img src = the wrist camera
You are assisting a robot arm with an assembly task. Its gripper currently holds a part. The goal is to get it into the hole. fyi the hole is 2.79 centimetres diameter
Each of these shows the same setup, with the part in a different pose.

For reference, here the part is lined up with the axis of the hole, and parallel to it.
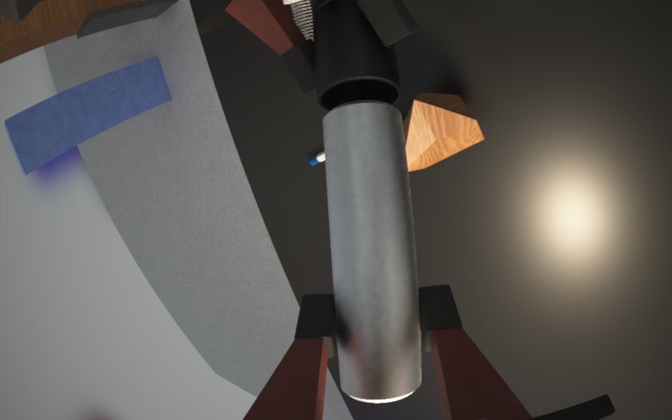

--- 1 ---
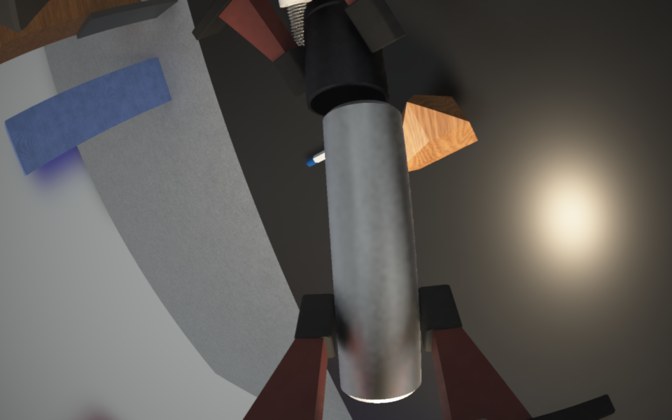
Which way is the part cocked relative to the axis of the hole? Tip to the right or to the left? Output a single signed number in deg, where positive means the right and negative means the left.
0.0
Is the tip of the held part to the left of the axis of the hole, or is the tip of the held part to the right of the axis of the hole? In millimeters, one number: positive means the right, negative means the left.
4.4
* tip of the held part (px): [361, 114]
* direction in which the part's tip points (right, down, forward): [-0.07, -0.99, 0.12]

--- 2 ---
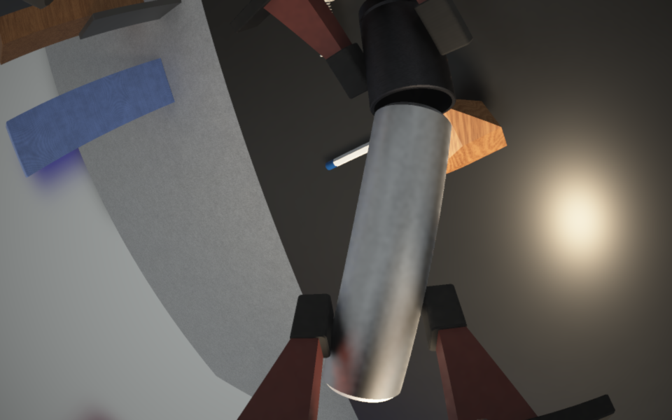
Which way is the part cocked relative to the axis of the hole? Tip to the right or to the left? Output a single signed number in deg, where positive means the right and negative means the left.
15.2
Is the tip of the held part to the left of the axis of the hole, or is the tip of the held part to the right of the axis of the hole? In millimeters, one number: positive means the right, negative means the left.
-0.5
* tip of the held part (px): [413, 117]
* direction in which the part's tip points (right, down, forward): [0.20, -0.97, 0.10]

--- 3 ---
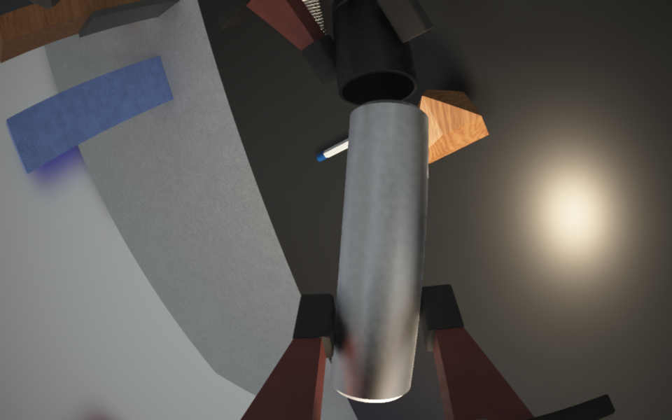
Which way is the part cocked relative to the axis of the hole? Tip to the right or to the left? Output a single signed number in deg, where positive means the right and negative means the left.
8.3
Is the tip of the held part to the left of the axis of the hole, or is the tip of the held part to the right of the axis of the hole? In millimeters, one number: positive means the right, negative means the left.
3.0
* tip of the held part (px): [389, 114]
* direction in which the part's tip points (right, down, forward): [0.08, -0.99, 0.11]

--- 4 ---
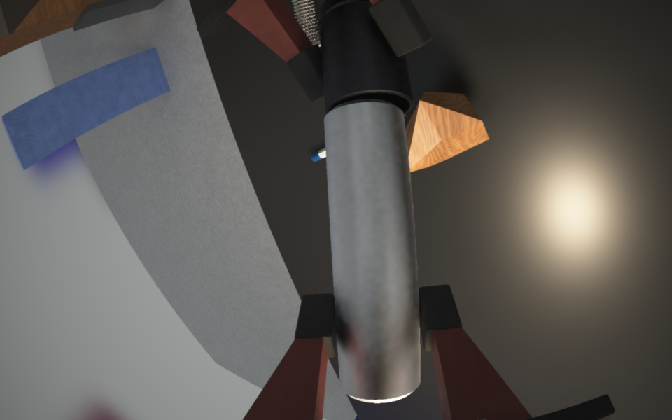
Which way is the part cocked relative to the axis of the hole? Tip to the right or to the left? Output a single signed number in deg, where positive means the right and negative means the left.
0.5
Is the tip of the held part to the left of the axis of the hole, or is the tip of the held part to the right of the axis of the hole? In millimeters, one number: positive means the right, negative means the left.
-2.4
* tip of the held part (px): [363, 113]
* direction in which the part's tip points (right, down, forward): [-0.06, -0.99, 0.10]

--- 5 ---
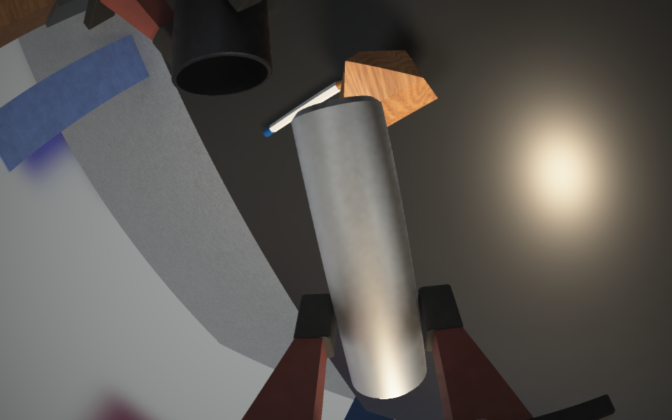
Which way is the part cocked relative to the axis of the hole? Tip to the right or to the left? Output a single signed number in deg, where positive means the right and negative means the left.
-5.5
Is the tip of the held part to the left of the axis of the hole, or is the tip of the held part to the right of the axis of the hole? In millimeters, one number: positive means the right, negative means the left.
32.7
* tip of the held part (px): [335, 106]
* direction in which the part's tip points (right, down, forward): [-0.21, -0.97, -0.15]

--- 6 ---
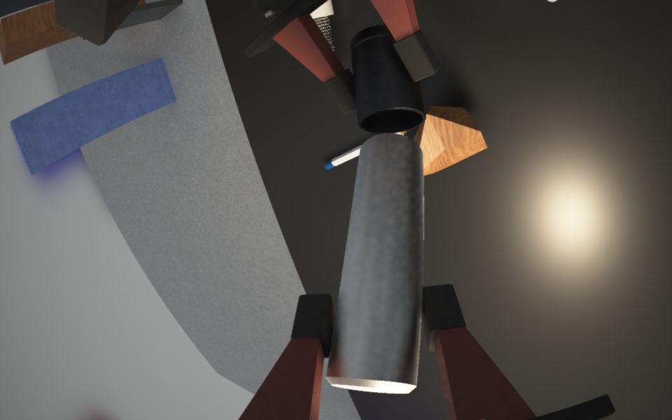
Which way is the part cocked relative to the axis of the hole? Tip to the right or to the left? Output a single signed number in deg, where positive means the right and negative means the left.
6.5
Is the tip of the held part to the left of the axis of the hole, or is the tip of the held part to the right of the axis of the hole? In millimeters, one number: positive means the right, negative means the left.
-2.0
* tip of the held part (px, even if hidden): [391, 153]
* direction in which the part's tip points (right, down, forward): [0.15, -0.83, 0.55]

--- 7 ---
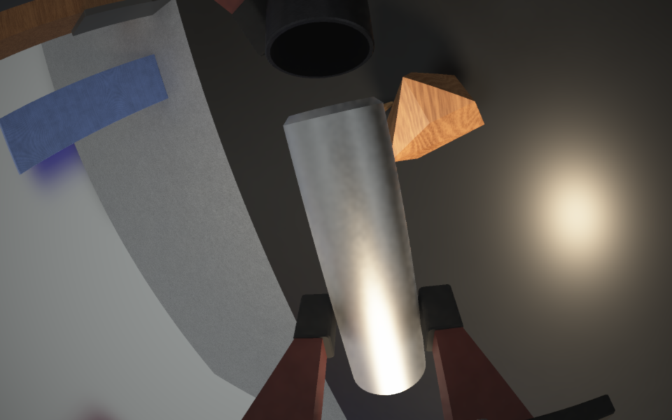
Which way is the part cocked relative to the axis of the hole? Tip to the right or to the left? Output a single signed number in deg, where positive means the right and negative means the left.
-9.5
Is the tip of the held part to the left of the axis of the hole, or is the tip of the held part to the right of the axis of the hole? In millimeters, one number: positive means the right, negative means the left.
2.1
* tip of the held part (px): [331, 106]
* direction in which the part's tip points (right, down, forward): [-0.23, -0.93, -0.29]
